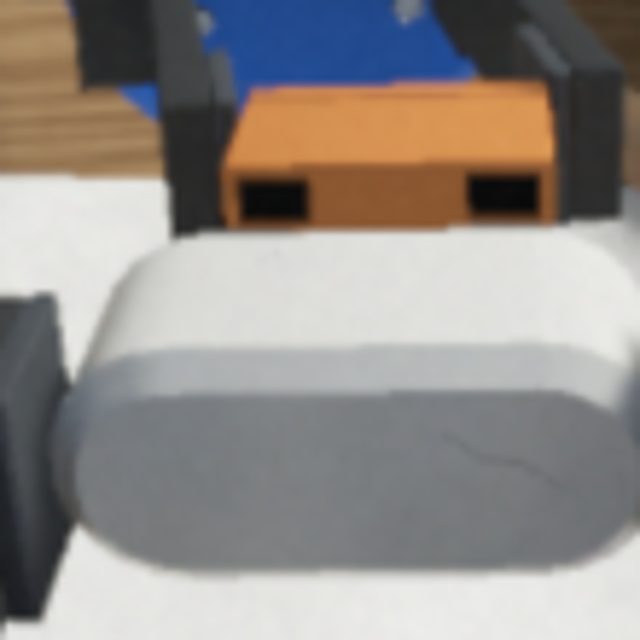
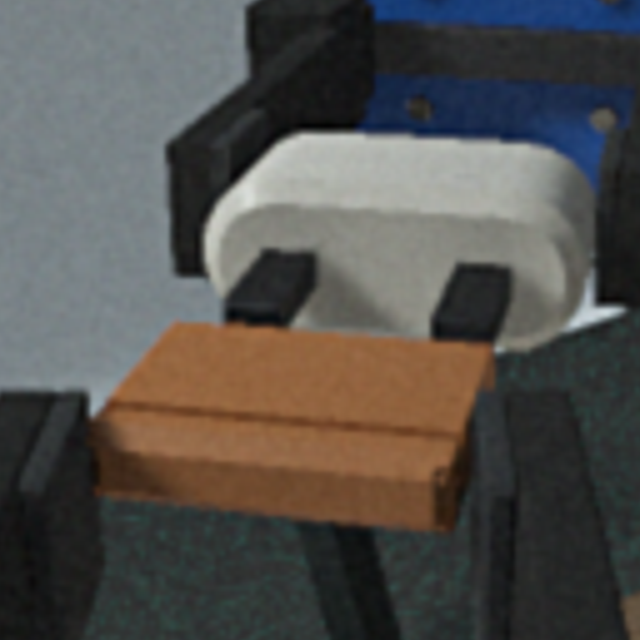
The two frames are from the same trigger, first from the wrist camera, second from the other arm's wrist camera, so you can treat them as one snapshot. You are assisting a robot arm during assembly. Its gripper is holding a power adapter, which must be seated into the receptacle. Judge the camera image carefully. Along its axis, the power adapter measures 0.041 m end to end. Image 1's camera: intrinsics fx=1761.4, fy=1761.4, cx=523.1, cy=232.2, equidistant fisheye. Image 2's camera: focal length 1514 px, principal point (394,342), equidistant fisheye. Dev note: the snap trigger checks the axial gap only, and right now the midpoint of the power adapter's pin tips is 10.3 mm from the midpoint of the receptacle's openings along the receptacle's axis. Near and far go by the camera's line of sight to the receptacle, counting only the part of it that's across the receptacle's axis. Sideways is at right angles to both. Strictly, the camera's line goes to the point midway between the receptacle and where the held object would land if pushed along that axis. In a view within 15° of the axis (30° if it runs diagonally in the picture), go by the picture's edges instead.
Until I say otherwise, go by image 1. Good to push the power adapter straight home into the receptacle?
Yes. It's lined up and straight, so slide it straight in.
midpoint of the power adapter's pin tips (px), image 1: (383,245)
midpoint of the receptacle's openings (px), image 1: (388,197)
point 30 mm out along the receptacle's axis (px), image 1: (371,341)
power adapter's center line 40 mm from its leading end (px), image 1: (356,478)
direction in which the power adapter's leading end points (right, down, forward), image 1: [-0.03, -0.40, 0.92]
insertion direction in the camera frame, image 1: [-0.03, -0.40, 0.92]
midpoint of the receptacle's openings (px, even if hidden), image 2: (329,367)
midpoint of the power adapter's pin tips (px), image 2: (353,330)
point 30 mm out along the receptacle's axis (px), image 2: (392,261)
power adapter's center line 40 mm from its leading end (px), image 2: (424,208)
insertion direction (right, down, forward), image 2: [-0.20, 0.39, -0.90]
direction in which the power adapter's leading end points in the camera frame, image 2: [-0.20, 0.39, -0.90]
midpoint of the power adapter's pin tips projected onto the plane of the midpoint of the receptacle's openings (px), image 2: (330,371)
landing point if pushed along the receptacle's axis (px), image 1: (388,201)
